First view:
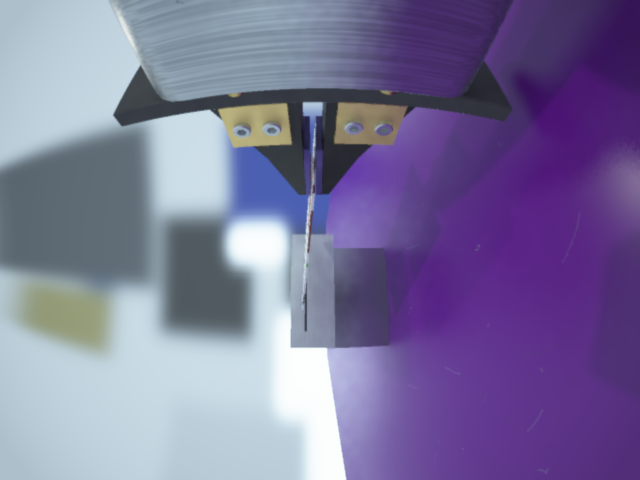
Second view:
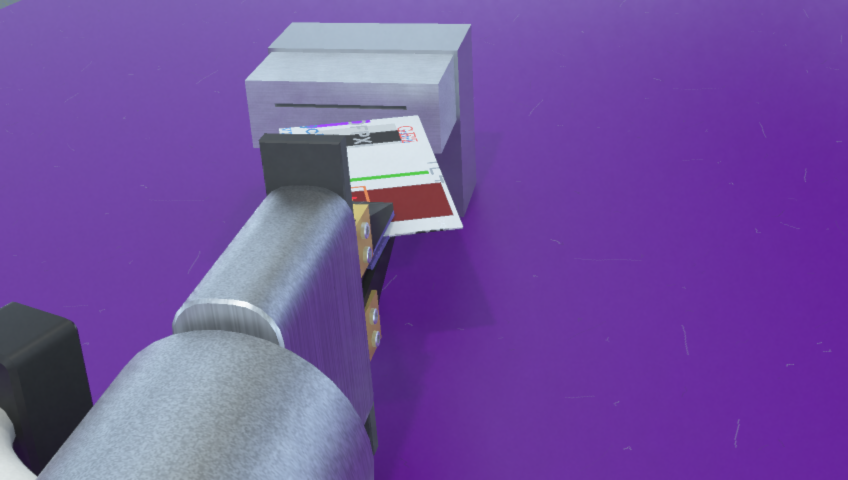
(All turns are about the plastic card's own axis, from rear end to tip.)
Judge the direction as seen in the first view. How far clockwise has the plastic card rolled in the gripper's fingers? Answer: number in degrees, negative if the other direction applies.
2
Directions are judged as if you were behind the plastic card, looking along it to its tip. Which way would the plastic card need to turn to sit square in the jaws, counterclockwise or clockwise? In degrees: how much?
counterclockwise, 2°
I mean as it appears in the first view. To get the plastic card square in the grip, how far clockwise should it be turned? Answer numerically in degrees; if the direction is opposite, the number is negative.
-2
